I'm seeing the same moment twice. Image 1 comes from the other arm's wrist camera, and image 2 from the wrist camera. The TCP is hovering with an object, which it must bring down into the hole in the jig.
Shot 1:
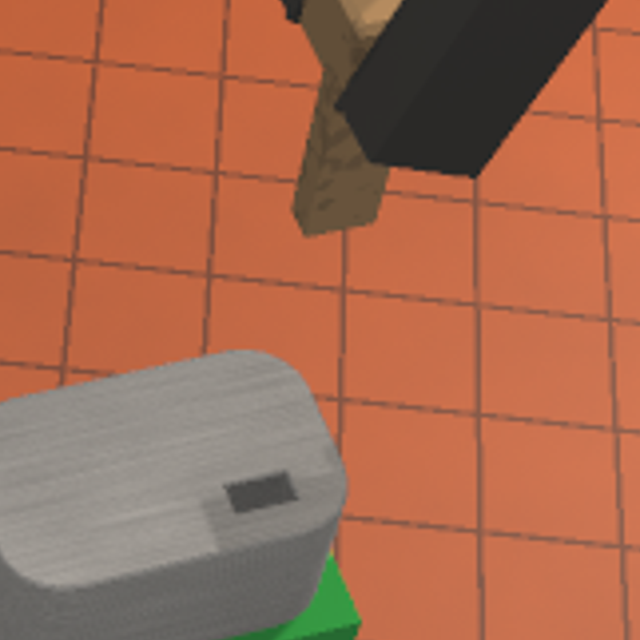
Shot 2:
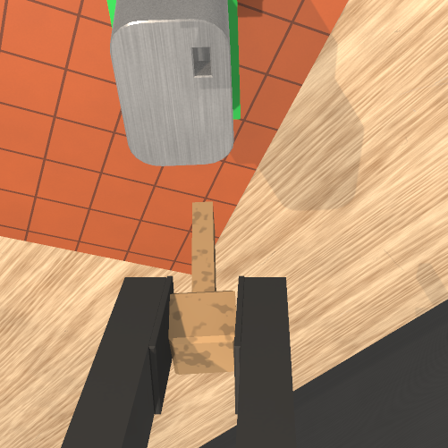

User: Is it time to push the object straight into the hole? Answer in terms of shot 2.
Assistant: Yes. It's lined up and straight, so guide it straight in.
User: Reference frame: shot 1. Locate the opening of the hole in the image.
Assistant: (261, 492)
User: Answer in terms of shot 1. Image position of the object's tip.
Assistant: (333, 216)
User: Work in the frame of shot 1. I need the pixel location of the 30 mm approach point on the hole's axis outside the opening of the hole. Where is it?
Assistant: (289, 381)
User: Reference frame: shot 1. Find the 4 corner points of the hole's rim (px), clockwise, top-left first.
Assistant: (225, 485), (285, 471), (297, 498), (236, 512)
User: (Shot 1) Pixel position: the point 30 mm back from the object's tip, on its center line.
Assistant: (375, 53)
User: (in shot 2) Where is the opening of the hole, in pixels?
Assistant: (202, 62)
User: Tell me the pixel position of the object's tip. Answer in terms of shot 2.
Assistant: (203, 215)
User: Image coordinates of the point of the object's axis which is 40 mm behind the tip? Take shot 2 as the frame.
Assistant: (205, 350)
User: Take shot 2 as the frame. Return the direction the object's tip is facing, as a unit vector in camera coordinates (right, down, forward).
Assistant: [-0.06, -0.75, 0.65]
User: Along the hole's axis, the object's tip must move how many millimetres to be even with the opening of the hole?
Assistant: 67 mm
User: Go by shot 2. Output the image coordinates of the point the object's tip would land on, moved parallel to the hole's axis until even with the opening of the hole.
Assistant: (202, 62)
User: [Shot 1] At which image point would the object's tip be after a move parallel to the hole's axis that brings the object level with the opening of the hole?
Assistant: (261, 492)
